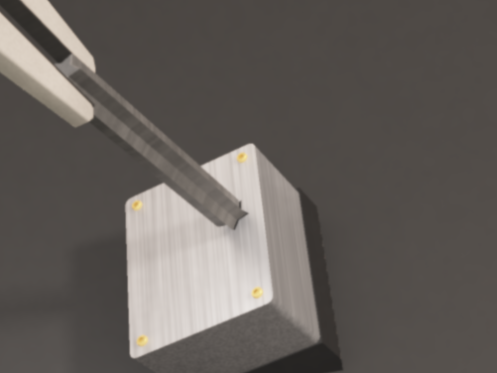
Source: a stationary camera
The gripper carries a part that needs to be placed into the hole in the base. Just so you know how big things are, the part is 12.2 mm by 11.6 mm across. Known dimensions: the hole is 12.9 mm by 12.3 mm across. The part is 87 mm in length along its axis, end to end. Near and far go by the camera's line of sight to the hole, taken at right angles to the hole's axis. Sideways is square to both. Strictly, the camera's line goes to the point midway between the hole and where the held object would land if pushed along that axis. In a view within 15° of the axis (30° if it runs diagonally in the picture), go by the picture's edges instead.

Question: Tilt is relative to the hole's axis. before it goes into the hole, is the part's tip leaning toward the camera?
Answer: no
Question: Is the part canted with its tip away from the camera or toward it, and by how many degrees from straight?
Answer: Tip away from the camera, 2°
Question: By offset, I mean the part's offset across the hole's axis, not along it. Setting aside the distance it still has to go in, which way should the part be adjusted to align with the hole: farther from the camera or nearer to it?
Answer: Farther
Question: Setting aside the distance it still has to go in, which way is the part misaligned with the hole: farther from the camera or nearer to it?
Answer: Nearer
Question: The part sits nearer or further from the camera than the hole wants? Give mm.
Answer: Nearer, 1.4 mm.
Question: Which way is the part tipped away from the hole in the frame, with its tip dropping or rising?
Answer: rising
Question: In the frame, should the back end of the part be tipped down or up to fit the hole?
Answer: up
